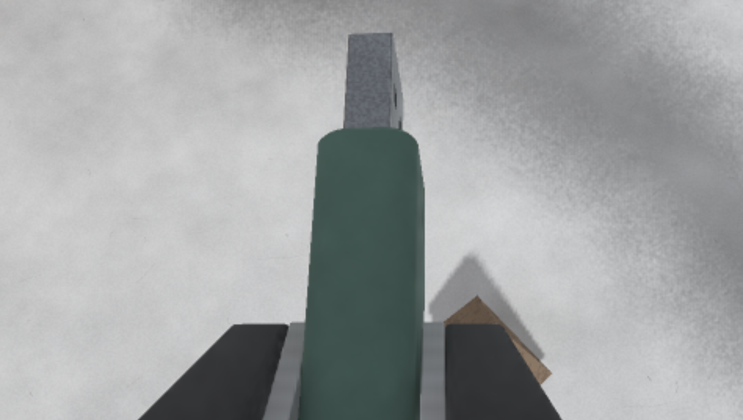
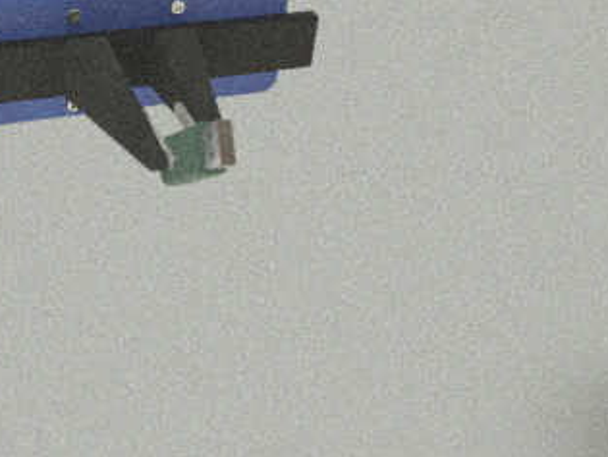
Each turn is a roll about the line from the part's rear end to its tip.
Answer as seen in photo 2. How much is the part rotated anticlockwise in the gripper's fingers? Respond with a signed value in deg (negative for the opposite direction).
-4
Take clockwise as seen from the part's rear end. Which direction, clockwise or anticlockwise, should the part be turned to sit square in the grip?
clockwise
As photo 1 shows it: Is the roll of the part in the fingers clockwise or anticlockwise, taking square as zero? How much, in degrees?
anticlockwise, 4°
